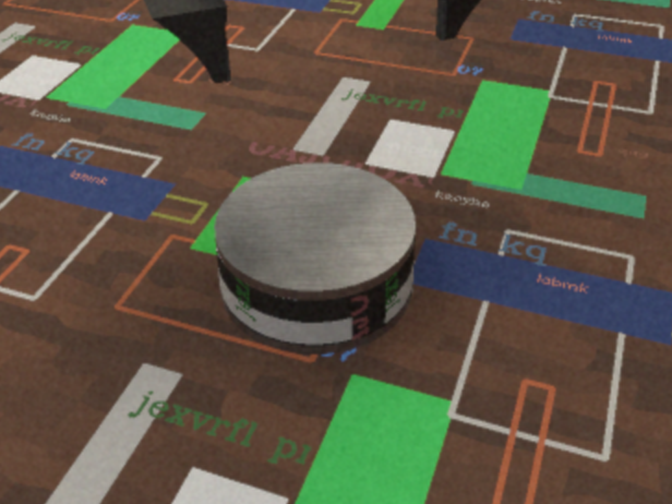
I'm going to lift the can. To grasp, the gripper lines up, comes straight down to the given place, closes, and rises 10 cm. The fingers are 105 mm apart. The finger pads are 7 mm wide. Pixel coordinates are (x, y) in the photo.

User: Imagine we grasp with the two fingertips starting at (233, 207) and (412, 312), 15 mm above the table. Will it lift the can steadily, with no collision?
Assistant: Yes
